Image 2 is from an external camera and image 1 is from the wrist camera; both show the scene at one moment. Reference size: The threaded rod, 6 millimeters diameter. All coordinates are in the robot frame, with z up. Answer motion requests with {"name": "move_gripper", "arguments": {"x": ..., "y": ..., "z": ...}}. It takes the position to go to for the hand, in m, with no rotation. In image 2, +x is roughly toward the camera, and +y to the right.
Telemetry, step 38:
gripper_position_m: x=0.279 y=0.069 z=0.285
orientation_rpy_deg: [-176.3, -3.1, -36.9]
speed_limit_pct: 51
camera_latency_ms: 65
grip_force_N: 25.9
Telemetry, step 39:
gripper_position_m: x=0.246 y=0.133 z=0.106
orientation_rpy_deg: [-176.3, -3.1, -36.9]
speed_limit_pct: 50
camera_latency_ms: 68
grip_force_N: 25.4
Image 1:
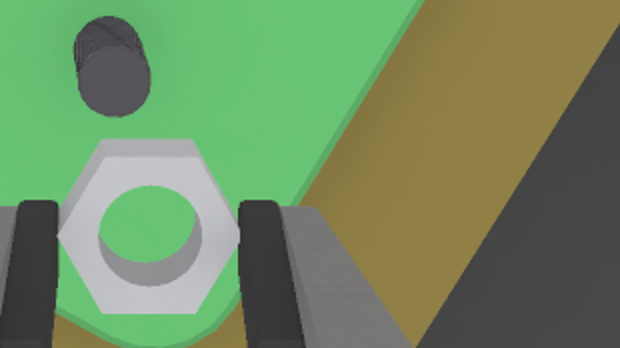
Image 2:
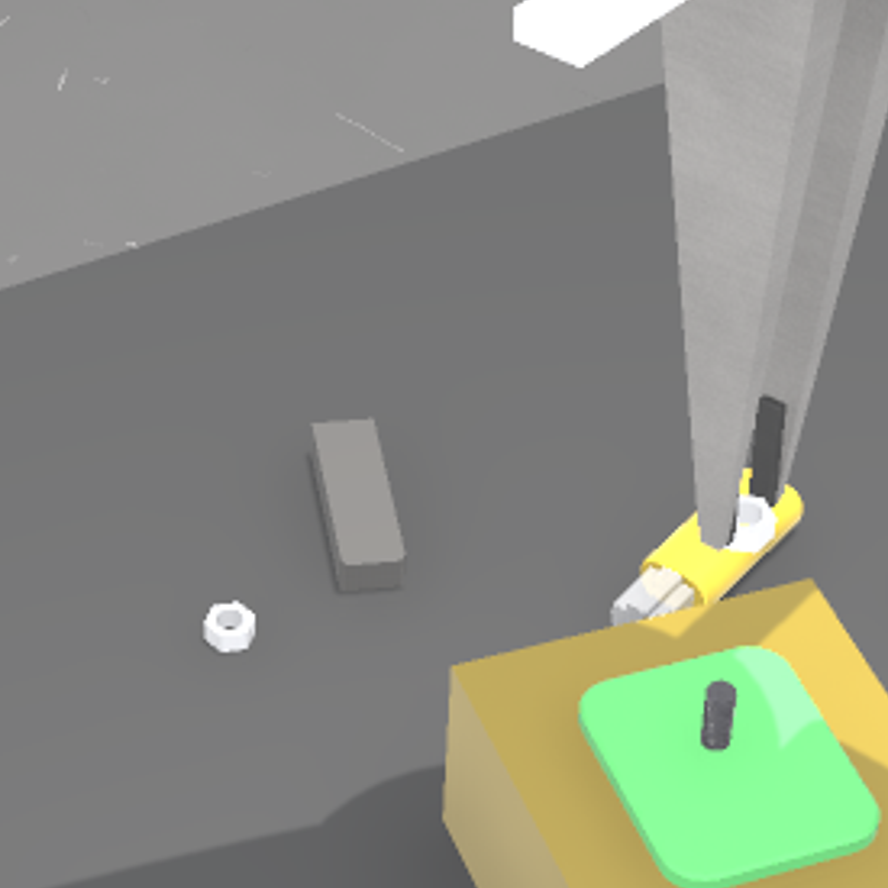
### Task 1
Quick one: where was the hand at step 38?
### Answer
x=0.279 y=0.069 z=0.285
